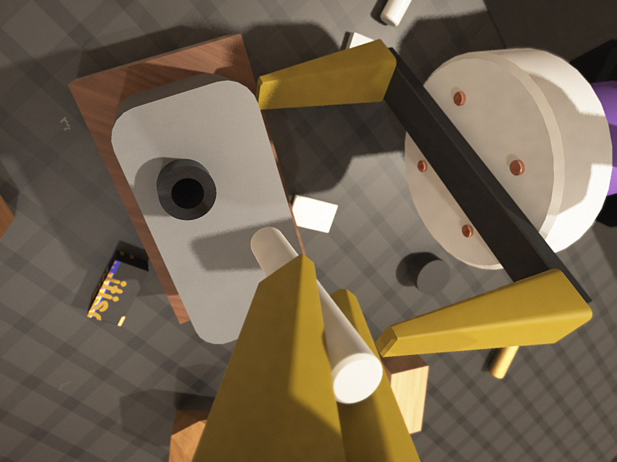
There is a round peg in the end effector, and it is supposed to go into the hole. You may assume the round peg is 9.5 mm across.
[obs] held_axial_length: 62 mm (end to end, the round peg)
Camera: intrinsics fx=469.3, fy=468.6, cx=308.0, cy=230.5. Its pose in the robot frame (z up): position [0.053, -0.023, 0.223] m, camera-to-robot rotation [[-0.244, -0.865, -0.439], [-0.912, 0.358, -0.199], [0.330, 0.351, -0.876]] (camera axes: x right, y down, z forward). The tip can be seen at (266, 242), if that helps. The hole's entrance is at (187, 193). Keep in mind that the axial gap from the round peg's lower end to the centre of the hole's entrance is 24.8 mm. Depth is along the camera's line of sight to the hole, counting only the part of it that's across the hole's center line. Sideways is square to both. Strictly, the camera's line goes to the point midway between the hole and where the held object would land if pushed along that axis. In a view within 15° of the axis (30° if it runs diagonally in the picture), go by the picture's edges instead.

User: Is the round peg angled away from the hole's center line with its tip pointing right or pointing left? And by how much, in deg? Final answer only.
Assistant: Right, 1 deg
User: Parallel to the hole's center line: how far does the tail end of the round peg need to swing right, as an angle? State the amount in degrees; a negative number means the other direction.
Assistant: +1
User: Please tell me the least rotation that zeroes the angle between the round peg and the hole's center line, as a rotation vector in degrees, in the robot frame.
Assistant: [1, -1, 0]
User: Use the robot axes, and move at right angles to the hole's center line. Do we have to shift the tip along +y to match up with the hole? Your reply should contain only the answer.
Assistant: Yes
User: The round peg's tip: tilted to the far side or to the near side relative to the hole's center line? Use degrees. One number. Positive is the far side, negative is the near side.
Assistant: +1
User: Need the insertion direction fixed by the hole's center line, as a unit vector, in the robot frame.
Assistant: [0.00, 0.00, -1.00]
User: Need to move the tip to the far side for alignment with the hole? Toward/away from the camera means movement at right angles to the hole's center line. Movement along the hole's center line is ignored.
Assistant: No
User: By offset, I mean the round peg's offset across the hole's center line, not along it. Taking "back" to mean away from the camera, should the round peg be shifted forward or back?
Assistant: forward
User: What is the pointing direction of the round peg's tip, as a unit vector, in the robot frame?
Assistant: [-0.02, -0.01, -1.00]
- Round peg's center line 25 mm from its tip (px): (292, 281)
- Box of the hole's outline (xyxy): [171, 178, 204, 208]
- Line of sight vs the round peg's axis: 25 deg
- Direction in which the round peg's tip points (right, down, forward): [-0.31, -0.34, 0.89]
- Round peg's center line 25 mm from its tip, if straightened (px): (294, 282)
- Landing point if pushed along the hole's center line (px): (247, 213)
